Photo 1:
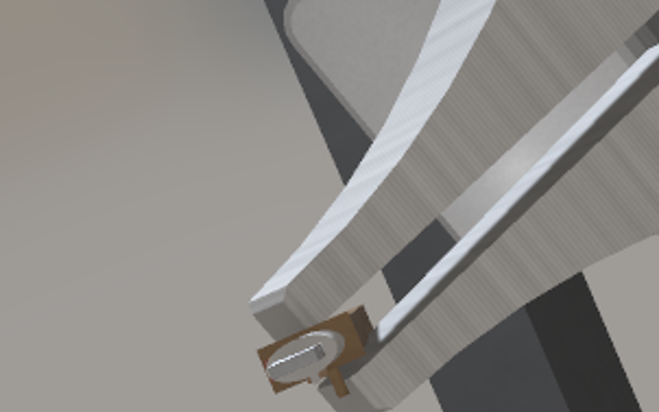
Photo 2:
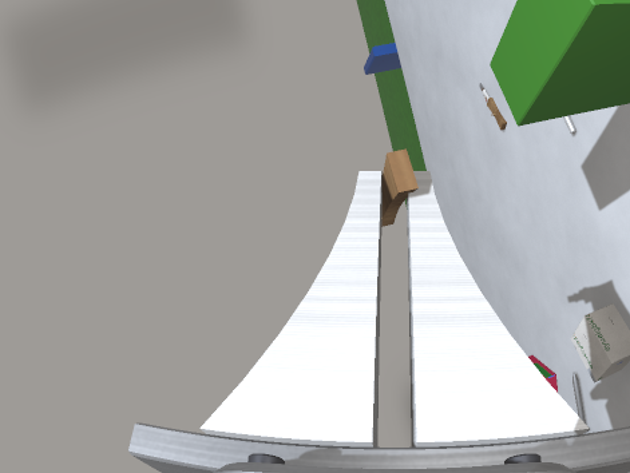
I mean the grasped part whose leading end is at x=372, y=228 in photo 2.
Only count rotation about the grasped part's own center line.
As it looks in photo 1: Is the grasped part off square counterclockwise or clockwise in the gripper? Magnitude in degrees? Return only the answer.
16° clockwise
